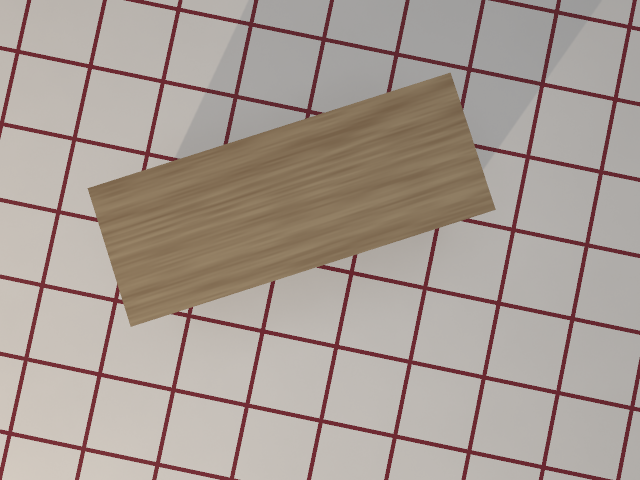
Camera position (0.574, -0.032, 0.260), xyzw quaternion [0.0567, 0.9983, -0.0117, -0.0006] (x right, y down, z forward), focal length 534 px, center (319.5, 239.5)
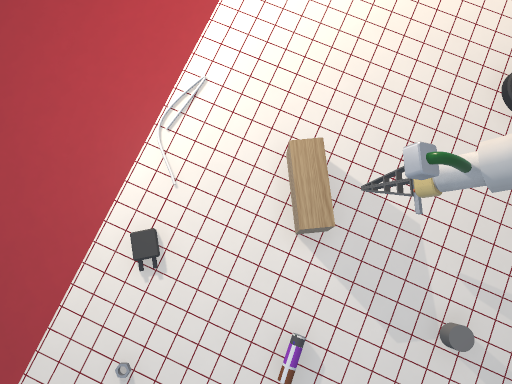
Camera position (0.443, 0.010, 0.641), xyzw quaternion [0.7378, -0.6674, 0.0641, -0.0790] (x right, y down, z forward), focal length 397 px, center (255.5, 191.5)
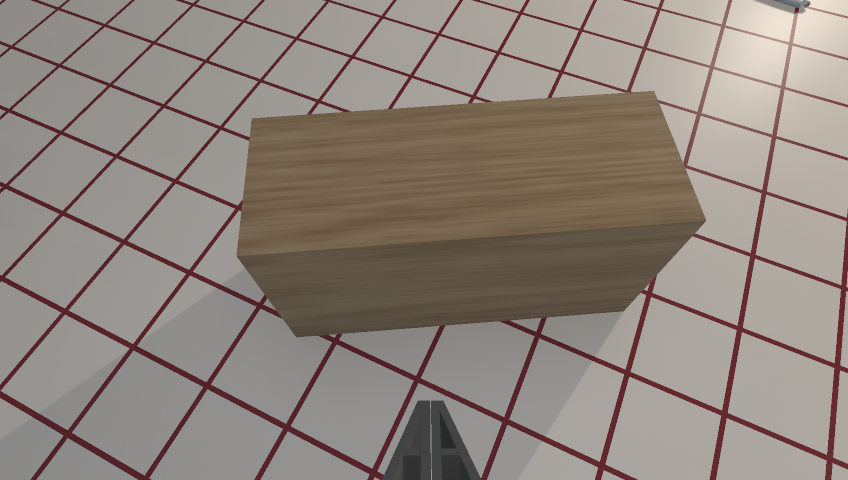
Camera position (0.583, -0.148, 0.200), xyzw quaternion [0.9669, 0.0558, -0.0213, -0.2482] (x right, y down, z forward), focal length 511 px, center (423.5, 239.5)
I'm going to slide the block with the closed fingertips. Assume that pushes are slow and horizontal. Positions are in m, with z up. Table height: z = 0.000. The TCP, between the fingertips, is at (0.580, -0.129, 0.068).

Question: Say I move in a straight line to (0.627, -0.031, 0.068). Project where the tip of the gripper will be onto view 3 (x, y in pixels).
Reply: (604, 135)

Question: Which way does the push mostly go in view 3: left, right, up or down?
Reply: up

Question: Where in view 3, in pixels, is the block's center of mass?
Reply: (458, 225)

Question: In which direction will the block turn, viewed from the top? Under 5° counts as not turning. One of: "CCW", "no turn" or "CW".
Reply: CCW

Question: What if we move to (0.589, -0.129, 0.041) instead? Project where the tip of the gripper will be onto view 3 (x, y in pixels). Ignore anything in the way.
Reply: (462, 447)
